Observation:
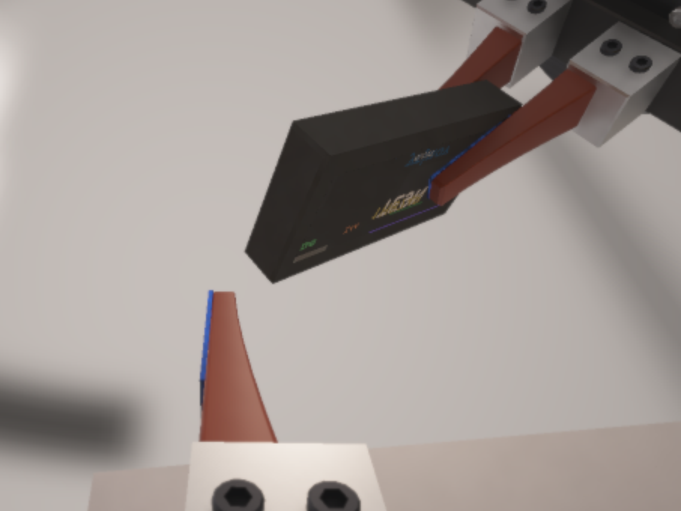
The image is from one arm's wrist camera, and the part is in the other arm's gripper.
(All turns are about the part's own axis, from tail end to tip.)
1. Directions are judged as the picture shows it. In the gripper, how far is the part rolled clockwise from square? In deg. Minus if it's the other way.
0
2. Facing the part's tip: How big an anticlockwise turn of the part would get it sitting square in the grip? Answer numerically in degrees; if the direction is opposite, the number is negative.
0
